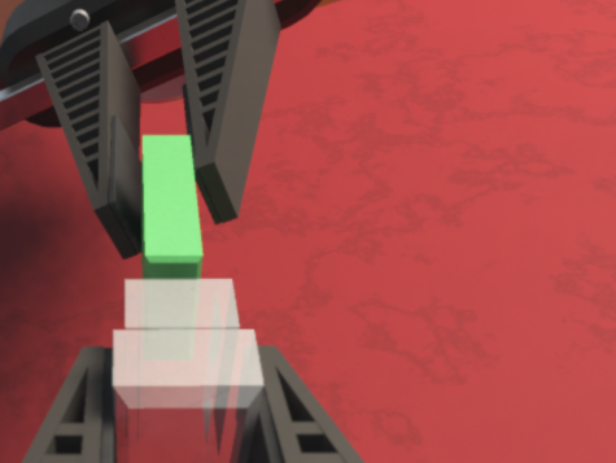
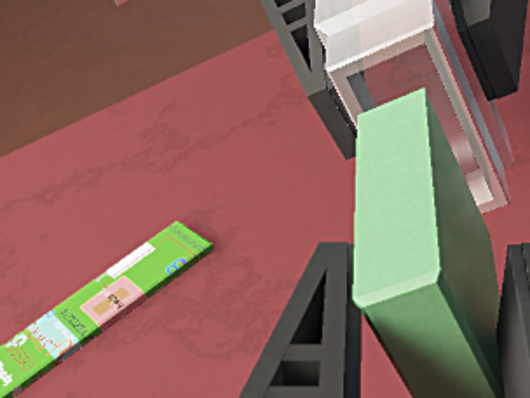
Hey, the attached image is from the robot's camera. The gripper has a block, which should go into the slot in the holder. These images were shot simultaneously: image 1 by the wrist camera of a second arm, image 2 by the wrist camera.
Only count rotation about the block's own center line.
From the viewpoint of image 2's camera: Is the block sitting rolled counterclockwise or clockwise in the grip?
counterclockwise
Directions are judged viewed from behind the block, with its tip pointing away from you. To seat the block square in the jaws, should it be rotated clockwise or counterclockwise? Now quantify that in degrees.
clockwise, 25°
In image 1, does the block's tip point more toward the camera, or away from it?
toward
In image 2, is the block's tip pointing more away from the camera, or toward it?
away
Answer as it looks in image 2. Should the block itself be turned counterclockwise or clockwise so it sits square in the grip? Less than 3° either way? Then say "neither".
clockwise
